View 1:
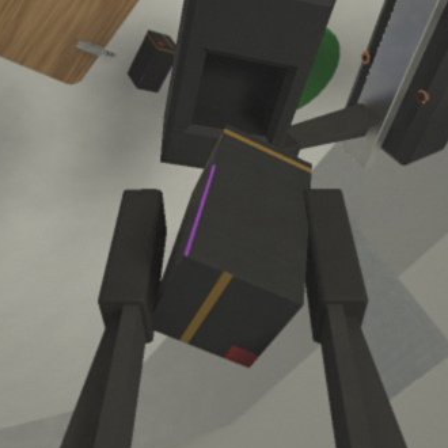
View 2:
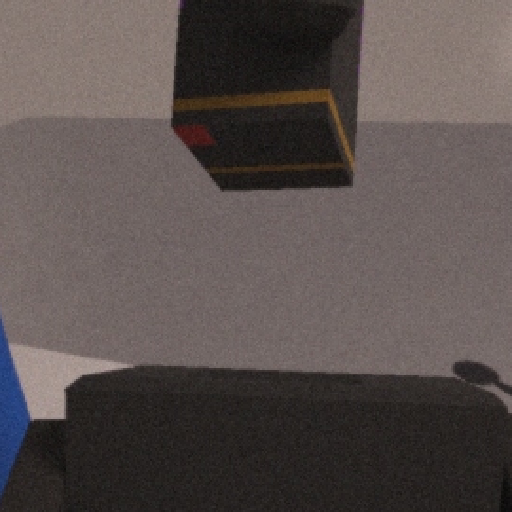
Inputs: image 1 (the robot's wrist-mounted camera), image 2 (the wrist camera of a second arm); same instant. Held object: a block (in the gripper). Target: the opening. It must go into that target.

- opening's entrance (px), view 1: (238, 101)
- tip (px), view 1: (249, 178)
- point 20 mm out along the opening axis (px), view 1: (242, 142)
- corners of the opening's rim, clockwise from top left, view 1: (206, 55), (288, 72), (266, 140), (191, 127)
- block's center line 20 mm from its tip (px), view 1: (237, 233)
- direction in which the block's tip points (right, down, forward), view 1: [0.15, -0.63, 0.76]
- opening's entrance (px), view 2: (274, 375)
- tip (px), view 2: (268, 159)
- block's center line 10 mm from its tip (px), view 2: (272, 92)
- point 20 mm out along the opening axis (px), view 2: (279, 242)
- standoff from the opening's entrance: 32 mm
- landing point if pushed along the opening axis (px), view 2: (261, 375)
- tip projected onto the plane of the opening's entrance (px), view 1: (241, 107)

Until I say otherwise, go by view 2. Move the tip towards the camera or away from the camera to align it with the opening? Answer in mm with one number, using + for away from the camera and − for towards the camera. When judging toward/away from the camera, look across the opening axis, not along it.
1

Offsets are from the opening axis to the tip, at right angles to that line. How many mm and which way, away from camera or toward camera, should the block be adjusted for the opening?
1 mm away from the camera.

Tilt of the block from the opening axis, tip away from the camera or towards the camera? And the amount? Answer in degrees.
12° towards

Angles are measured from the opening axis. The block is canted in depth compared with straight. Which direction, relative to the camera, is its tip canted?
Toward the camera

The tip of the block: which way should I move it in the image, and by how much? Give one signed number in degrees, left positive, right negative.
-2°

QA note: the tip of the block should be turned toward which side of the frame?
Right

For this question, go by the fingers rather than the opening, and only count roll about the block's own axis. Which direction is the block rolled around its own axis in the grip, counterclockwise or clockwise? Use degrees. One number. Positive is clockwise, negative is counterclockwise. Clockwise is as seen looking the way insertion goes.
24

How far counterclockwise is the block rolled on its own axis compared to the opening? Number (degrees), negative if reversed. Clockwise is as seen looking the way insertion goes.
-10

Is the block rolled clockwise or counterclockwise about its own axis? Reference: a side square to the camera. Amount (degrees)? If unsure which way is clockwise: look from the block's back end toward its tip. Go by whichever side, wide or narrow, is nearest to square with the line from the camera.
17° clockwise
